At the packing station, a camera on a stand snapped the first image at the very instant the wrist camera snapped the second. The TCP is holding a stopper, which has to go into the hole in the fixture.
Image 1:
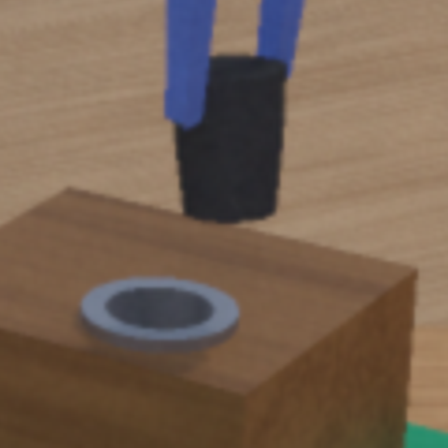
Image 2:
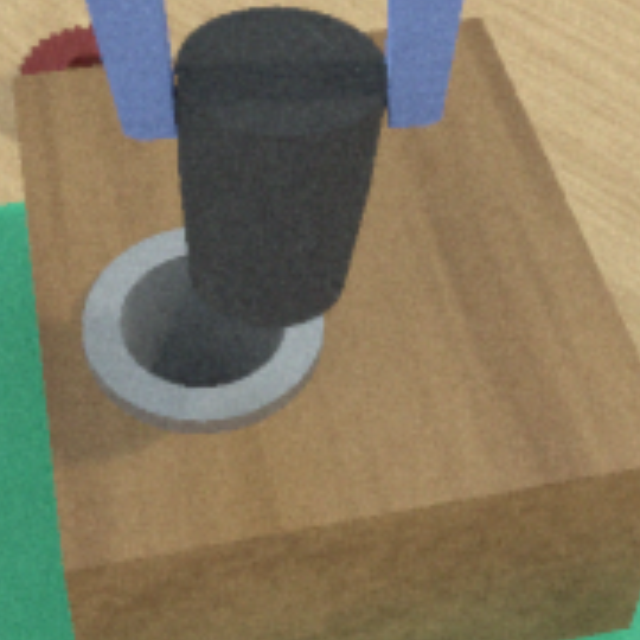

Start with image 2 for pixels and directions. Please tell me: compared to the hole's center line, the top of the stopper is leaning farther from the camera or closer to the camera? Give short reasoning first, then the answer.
If it were straight, the stopper would be seen about 40° from end-on
It's seen about 46° from end-on
Its top leans 46 - 40 = 6° farther from the camera, so its bottom points closer to the camera
Answer: Farther
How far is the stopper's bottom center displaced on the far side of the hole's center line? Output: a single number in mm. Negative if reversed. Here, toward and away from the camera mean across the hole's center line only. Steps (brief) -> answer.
Image 2: bottom at (267, 270), hole at (203, 317)
Image 1: bottom at (229, 210), hole at (159, 307)
Let g be the gap along the axis, d the offset away from image 2's camera, and s the offset to the right in image 2
s ≈ 7.5 mm
In image 2 it looks 4.8 mm out along the axis: 0.61 g + 0.79 d - 0.03 s = 4.8
In image 1 it looks 18.9 mm out along the axis: 0.92 g + 0.25 d + 0.31 s = 18.9
Solving: g = 20.6 mm, d = -9.6 mm
Answer: -9.6
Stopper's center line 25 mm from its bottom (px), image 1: (228, 82)
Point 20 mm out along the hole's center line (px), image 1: (163, 211)
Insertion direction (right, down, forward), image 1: [0.04, 0.93, 0.36]
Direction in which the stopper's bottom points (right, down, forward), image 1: [0.07, 0.97, 0.25]
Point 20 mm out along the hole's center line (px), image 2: (199, 209)
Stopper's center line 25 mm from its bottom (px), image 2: (280, 90)
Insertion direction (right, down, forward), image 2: [-0.01, 0.75, 0.66]
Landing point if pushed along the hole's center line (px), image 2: (266, 381)
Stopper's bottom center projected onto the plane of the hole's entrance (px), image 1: (224, 311)
